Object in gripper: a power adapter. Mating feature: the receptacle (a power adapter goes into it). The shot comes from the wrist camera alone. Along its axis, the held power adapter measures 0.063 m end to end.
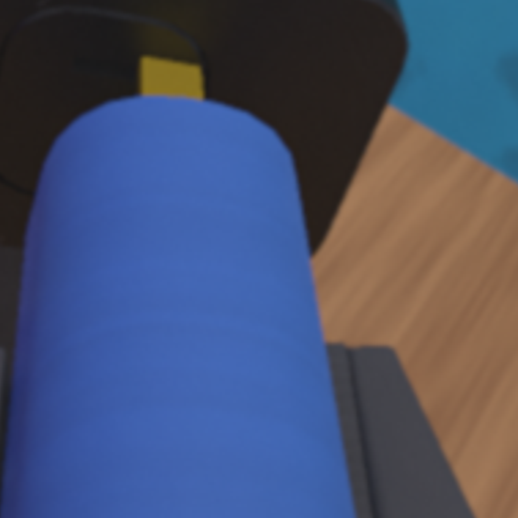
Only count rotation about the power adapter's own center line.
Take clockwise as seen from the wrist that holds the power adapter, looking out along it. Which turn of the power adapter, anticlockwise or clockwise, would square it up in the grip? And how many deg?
Anticlockwise, 14°

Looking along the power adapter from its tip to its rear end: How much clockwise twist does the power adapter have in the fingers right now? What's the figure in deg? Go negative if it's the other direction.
-14

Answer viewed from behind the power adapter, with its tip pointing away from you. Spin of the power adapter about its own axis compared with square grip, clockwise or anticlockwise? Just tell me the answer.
Clockwise

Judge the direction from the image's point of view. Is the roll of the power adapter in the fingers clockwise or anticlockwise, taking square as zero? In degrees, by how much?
Clockwise, 14°
